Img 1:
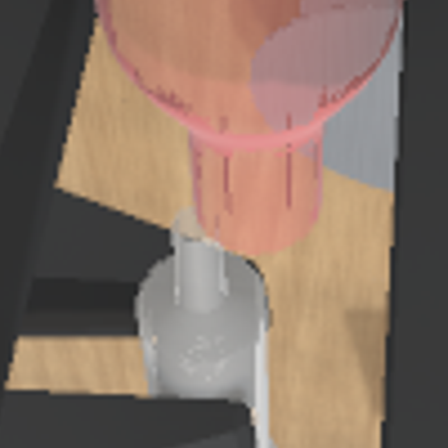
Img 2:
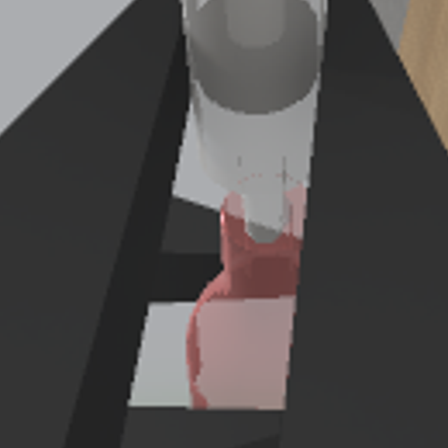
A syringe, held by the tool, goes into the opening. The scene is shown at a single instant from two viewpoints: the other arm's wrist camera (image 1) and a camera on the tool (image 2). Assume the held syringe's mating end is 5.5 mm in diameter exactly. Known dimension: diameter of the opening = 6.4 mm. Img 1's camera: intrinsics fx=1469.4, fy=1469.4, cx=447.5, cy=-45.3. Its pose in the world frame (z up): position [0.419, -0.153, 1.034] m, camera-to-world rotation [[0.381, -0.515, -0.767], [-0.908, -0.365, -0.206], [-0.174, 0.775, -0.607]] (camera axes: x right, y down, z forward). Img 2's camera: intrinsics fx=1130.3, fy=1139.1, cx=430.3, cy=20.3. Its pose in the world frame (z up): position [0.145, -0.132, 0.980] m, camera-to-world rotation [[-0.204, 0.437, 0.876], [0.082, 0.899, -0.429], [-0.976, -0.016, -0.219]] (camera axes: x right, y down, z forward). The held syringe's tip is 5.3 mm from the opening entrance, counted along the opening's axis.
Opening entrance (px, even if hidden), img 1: (258, 200)
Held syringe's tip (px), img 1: (195, 223)
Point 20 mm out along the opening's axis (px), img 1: (260, 299)
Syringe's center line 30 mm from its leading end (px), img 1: (206, 362)
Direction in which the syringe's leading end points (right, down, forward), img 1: [0.08, -0.67, -0.74]
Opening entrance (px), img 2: (268, 210)
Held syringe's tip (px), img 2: (264, 228)
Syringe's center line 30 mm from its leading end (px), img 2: (257, 60)
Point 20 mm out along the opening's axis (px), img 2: (267, 109)
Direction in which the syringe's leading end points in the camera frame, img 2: [-0.08, 0.70, 0.71]
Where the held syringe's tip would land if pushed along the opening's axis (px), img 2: (265, 253)
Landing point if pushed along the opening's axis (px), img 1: (192, 194)
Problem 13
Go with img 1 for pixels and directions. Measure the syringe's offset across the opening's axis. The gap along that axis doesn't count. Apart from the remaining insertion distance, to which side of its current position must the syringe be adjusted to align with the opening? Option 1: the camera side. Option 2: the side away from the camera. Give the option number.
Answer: 1
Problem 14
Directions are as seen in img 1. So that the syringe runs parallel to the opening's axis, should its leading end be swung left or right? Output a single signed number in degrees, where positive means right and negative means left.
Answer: 0
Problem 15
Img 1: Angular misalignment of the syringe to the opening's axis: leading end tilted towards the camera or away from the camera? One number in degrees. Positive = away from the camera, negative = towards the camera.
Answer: 1
